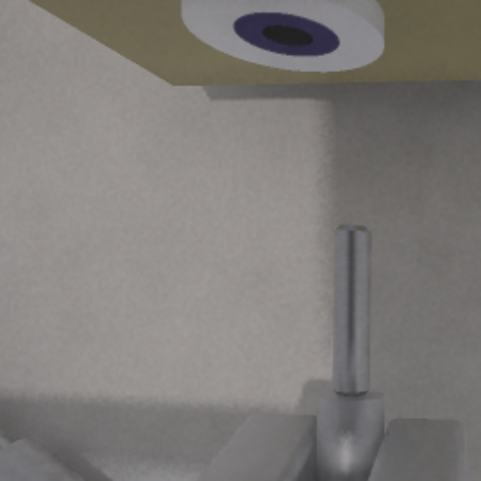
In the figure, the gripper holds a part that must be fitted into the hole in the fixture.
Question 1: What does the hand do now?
Tilt the part's back end 4° to the near side, pivoting on its leading end. Shift the part 6.0 mm left and 4.8 mm to the near side. Then guide it straight in.
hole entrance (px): (287, 35)
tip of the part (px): (352, 225)
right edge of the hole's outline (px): (313, 39)
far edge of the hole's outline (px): (289, 45)
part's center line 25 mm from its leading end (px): (350, 457)
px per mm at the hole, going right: 11.4
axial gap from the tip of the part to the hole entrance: 16.7 mm
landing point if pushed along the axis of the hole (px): (351, 63)
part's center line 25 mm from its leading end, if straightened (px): (353, 461)
